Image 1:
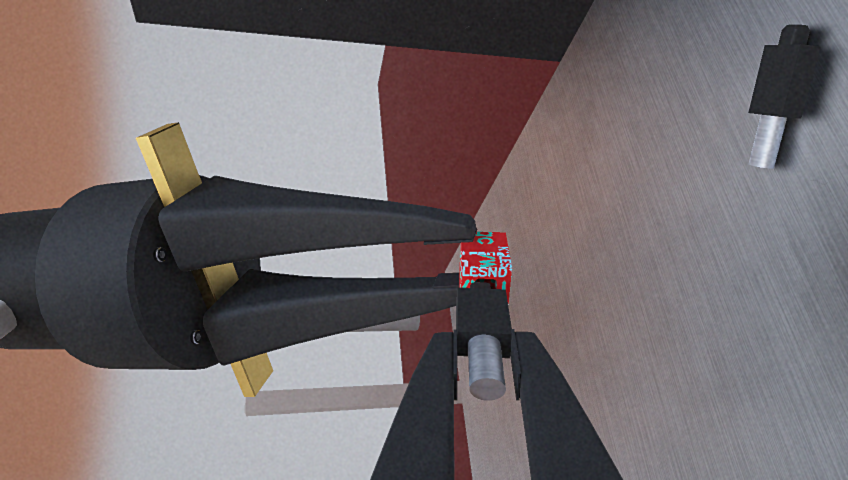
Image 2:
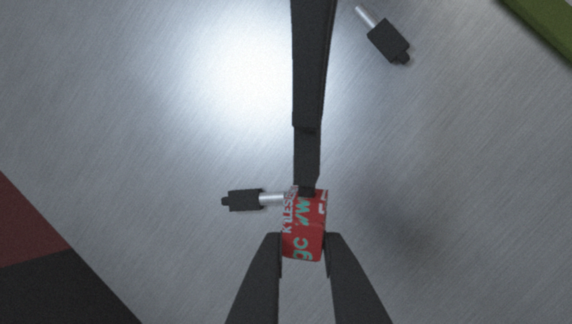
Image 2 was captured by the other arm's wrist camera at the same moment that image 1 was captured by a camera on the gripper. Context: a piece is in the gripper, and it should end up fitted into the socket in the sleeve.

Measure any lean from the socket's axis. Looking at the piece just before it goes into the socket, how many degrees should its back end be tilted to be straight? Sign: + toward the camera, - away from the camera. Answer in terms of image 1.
-2°

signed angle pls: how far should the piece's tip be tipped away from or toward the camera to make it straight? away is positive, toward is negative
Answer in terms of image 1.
-2°

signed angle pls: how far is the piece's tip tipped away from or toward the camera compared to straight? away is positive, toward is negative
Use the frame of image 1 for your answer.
+2°

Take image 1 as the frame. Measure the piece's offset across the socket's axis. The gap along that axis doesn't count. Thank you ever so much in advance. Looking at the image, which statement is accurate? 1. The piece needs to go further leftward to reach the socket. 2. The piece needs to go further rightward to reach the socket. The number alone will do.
2

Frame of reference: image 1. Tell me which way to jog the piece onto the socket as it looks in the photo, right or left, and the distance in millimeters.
Right, 1.7 millimeters
